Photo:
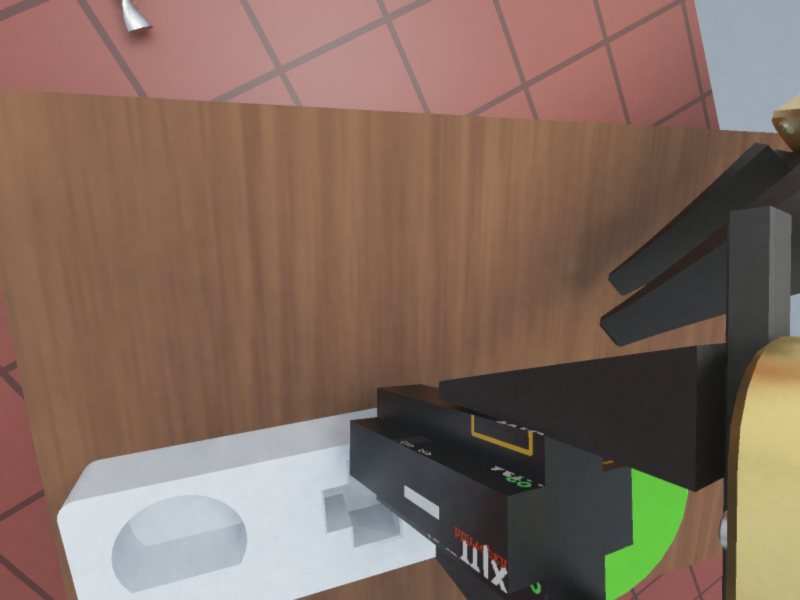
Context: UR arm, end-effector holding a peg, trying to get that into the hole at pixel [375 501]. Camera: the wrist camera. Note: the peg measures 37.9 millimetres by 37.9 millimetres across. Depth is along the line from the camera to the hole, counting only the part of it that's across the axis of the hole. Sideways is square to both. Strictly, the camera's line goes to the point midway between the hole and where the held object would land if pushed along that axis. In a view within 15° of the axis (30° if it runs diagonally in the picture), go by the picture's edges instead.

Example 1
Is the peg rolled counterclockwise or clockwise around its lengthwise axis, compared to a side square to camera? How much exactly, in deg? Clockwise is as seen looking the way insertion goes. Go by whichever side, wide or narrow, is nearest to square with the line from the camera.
Counterclockwise, 27.9 degrees
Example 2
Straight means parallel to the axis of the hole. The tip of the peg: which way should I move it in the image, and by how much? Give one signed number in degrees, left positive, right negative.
-16.6°
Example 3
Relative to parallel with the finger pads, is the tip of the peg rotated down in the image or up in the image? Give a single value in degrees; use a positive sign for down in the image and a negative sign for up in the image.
2.5
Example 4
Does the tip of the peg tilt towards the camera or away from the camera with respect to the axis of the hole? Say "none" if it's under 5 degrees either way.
Away
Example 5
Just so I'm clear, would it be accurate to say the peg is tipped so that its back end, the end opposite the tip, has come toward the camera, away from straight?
Yes
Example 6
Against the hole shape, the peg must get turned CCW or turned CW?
CCW
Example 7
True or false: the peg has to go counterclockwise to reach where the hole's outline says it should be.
True.
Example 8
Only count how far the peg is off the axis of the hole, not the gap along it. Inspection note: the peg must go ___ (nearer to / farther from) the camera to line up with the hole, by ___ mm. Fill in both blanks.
Farther from, 28.3 mm
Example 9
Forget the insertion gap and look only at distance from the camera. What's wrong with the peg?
Too close to the camera.
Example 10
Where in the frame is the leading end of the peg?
(399, 439)
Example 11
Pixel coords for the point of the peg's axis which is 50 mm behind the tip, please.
(495, 485)
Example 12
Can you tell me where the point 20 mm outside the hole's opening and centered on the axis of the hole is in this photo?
(390, 537)
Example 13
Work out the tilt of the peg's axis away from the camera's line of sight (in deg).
32.6 degrees
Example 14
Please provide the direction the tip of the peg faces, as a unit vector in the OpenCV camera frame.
[-0.49, 0.04, 0.87]
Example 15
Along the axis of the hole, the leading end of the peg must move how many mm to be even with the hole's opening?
12.6 mm
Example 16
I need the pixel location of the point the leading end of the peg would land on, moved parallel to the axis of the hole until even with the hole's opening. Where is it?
(389, 422)
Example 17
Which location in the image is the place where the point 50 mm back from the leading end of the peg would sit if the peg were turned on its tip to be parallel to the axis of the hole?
(461, 542)
